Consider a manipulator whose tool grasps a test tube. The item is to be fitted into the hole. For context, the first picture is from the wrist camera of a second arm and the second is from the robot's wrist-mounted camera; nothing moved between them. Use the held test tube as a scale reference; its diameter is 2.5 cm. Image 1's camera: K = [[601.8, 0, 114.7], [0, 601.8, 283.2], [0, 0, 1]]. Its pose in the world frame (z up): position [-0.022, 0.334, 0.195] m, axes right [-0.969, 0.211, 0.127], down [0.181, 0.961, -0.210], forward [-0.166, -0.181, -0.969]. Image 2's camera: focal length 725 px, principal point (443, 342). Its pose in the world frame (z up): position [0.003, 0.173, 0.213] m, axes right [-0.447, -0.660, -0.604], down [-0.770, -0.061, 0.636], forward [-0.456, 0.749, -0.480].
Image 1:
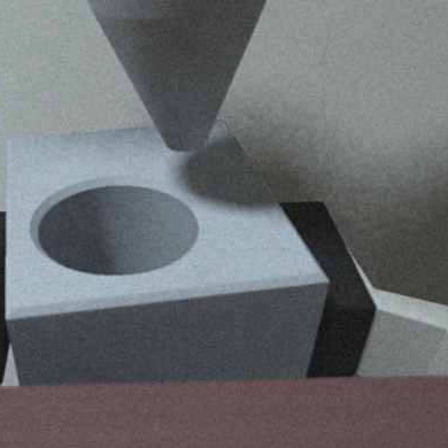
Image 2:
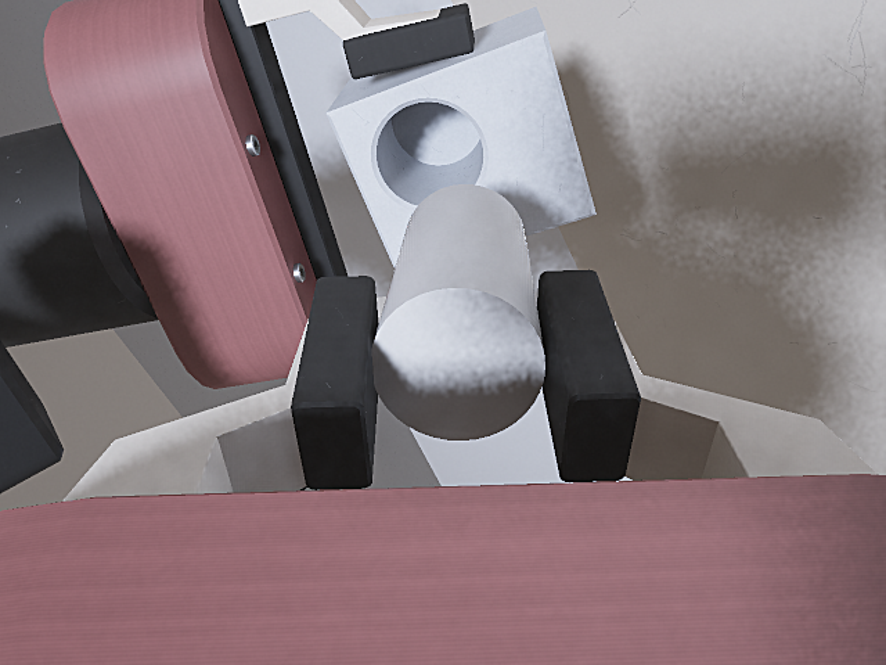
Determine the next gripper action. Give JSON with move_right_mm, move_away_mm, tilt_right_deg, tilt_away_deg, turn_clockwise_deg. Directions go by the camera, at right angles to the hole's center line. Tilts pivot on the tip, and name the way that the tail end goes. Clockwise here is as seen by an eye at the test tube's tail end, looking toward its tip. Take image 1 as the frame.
{"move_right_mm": -10.7, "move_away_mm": -7.7, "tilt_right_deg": 5, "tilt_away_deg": -1, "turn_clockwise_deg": 0}

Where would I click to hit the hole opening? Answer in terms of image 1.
(117, 220)

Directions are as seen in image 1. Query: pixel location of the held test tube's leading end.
(185, 142)

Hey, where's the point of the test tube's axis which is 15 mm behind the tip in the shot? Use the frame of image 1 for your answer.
(181, 45)

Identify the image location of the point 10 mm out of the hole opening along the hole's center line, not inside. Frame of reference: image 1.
(115, 164)

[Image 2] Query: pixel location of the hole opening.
(429, 158)

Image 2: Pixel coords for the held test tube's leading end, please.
(467, 211)

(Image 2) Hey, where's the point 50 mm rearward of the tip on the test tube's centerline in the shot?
(461, 298)

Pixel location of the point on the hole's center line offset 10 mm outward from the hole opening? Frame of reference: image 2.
(426, 172)

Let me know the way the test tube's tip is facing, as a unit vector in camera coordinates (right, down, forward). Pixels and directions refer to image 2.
[0.05, -0.46, 0.89]

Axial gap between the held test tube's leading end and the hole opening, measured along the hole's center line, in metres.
0.009 m

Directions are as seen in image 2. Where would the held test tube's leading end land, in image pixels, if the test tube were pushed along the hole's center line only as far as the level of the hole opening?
(468, 196)

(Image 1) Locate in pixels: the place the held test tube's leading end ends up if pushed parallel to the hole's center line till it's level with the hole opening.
(183, 194)

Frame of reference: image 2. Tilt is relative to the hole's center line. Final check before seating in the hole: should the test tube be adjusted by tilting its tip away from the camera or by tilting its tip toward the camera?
It should be adjusted by tilting its tip 4.7° toward the camera.

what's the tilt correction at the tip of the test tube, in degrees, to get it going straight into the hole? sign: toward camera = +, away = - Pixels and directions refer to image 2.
+4.7°
